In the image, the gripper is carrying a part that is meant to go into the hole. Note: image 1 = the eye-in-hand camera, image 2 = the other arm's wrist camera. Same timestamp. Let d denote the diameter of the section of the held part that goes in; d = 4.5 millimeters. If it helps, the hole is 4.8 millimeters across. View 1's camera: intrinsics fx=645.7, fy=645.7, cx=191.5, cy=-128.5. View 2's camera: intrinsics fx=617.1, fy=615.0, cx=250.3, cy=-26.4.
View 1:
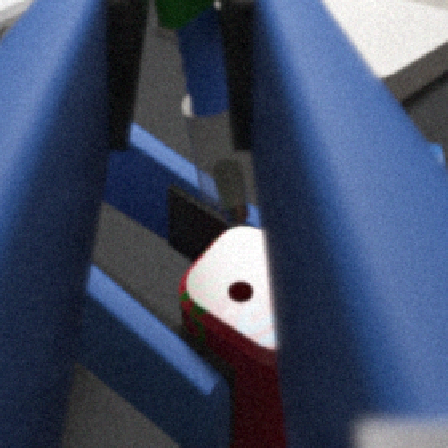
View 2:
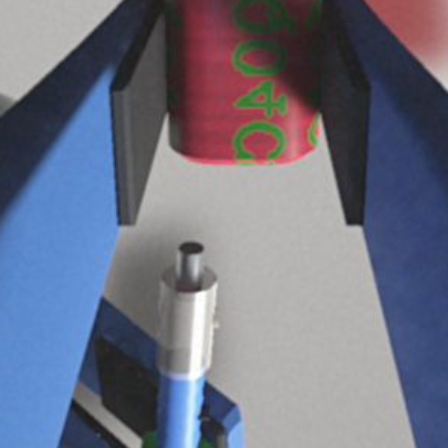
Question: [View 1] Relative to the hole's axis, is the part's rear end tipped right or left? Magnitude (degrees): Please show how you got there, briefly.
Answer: Tip at (236, 213)
30 mm back along its center line: (200, 42)
If it were straight, that would be at (224, 38)
The difference has a component of 24.3 px left
At about 6.91 px/mm, that's 24.3 / 6.91 = 3.5 mm
Its rear end leans asin(3.5 / 30) = 7° that way, so its tip points right
=> 7° left

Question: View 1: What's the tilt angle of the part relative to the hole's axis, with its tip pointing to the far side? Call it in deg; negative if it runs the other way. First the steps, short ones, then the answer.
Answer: Tip at (236, 213)
30 mm back along its center line: (200, 42)
If it were straight, that would be at (224, 38)
The difference has a component of 1.0 px to the near side
At about 3.39 px/mm, that's 1.0 / 3.39 = 0.3 mm
Its rear end leans asin(0.3 / 30) = 1° that way, so its tip points to the far side
=> 1

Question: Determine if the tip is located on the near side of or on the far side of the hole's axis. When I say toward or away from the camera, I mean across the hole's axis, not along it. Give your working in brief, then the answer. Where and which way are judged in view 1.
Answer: View 1: tip at (236, 213), hole at (240, 291)
View 2: tip at (191, 247), hole at (221, 135)
Let g be the gap along the axis, d the offset away from view 1's camera, and s the offset to the right in view 1
s ≈ 0.1 mm
In view 1 it looks 10.2 mm out along the axis: 0.69 g + 0.73 d = 10.2
In view 2 it looks -5.2 mm across the axis (right is positive): 0.76 d + 0.65 s = -5.2
Solving: g = 22.1 mm, d = -6.9 mm
=> Near side
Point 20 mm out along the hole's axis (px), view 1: (234, 193)
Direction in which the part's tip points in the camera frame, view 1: [0.19, 0.95, 0.24]
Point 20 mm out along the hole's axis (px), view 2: (222, 251)
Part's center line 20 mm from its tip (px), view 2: (183, 359)
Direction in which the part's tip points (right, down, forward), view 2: [0.08, -0.99, -0.08]
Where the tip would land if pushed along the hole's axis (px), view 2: (189, 123)
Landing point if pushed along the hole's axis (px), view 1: (243, 328)
